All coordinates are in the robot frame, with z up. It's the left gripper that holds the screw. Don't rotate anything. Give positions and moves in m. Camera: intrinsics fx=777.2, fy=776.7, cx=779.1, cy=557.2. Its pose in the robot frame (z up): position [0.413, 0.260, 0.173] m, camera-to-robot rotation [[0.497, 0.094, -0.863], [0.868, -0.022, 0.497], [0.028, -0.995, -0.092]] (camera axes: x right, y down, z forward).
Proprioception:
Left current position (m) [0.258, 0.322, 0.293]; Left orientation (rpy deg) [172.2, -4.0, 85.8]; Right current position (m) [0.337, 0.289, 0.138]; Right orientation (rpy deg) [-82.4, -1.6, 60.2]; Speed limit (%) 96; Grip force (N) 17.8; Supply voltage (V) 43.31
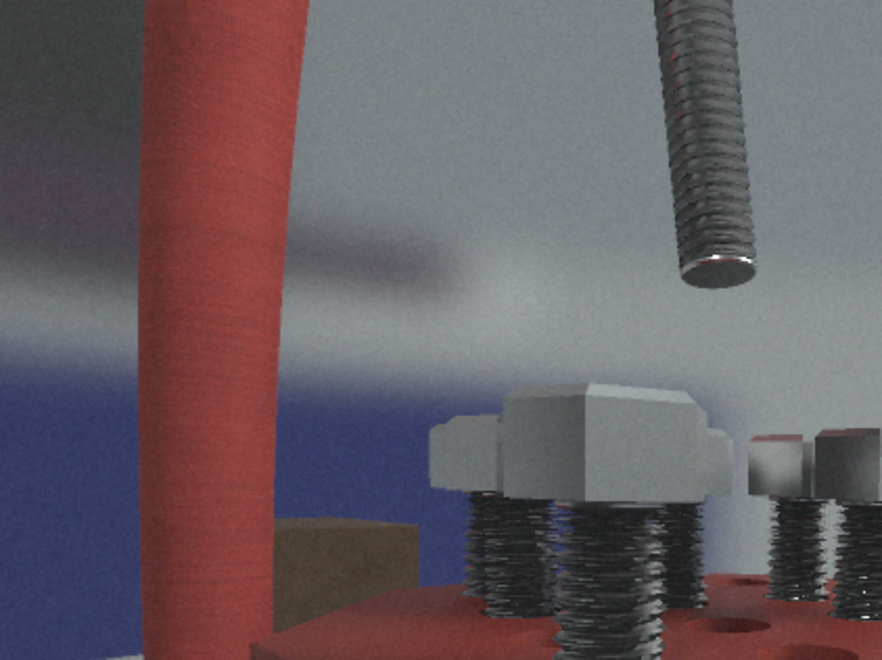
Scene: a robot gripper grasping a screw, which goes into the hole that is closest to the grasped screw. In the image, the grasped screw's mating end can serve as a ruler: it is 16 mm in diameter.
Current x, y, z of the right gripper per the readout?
[0.337, 0.289, 0.138]
